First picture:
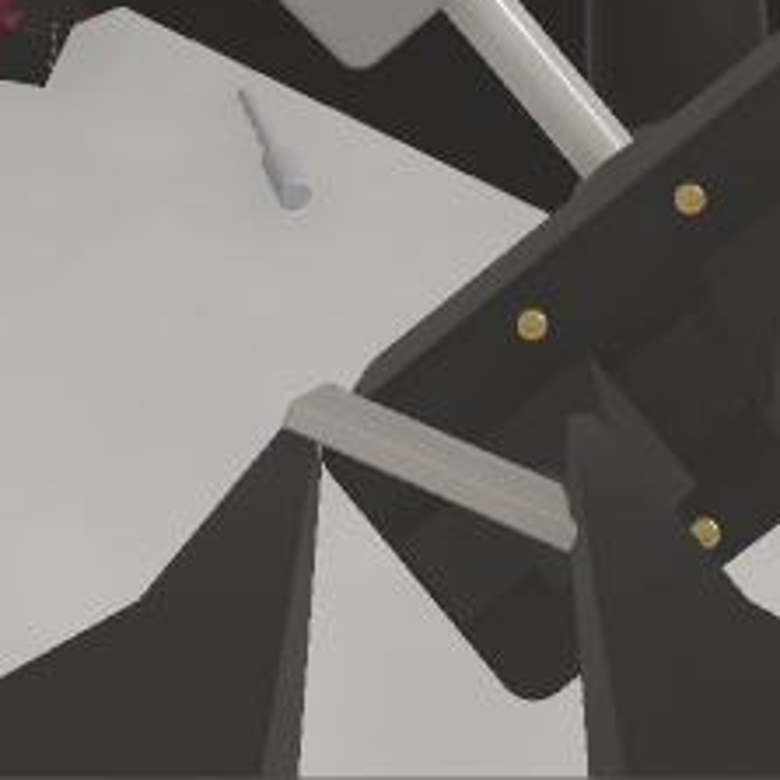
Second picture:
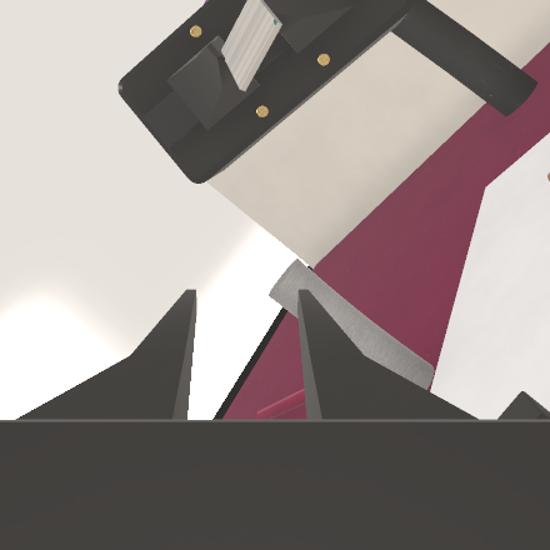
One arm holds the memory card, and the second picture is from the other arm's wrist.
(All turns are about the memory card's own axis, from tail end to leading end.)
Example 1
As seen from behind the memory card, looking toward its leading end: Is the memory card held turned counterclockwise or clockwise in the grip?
Clockwise
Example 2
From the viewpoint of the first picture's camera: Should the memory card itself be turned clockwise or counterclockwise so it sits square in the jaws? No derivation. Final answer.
Counterclockwise
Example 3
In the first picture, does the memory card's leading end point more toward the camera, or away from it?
Away
